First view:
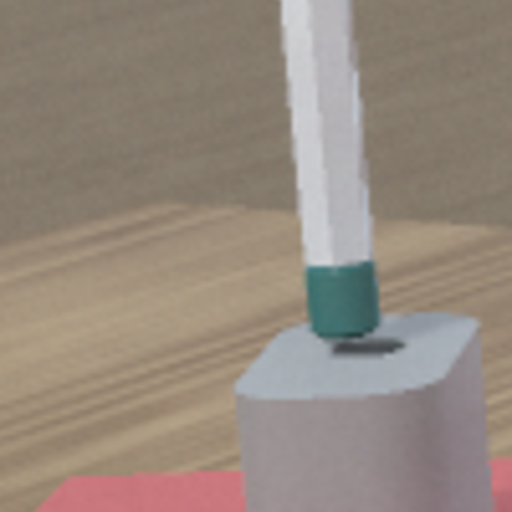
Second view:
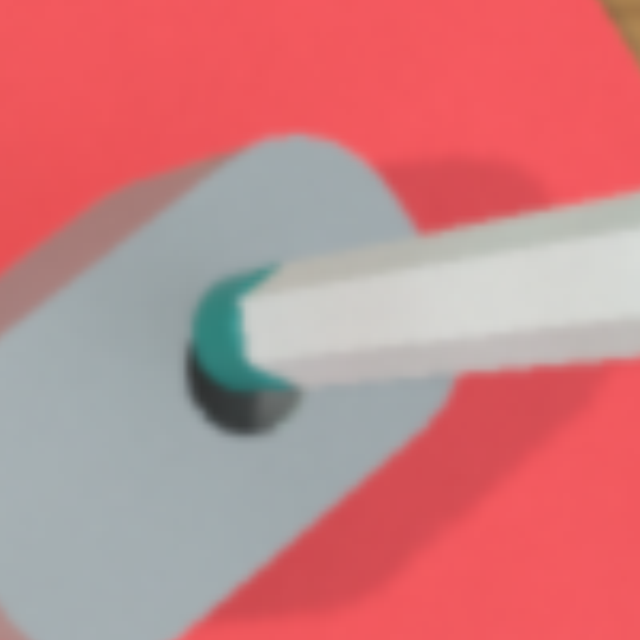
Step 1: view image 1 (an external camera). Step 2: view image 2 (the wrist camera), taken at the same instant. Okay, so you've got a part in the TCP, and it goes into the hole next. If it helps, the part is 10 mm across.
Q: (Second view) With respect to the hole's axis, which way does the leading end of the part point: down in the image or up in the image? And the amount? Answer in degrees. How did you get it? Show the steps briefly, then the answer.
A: Leading end at [243, 333]
50 mm back along its center line: [535, 290]
If it were straight, that would be at [535, 290]
The difference has a component of 0.0 px down in the image
At about 15.14 px/mm, that's 0.0 / 15.14 = 0.0 mm
Its rear end leans asin(0.0 / 50) = 0° that way
Final answer: 0 deg

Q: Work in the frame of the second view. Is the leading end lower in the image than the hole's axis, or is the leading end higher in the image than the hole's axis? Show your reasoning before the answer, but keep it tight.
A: Leading end at [243, 333], hole at [247, 370]
Gap along the axis ≈ 1.9 mm
Pushed straight in, it lands at [235, 334]
Its miss has a component of 37.7 px up in the image
Scale that way ≈ 11.82 px/mm
Offset = 37.7 / 11.82 = 3.2 mm
Final answer: higher

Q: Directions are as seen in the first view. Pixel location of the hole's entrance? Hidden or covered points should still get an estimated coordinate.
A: [368, 347]

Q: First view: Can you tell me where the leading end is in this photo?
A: [346, 333]

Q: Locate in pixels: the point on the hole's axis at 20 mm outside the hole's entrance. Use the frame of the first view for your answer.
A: [355, 204]

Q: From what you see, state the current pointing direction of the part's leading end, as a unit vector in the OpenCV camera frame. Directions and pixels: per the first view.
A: [0.09, 0.94, 0.32]

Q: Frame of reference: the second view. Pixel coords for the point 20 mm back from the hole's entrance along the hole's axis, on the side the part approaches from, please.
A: [347, 359]

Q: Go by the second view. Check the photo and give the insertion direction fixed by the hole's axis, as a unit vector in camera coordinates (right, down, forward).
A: [-0.46, -0.01, 0.89]

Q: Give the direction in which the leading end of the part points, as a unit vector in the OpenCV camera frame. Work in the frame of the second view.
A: [-0.46, -0.01, 0.89]

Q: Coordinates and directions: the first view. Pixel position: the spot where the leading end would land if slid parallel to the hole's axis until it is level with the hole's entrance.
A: [347, 346]
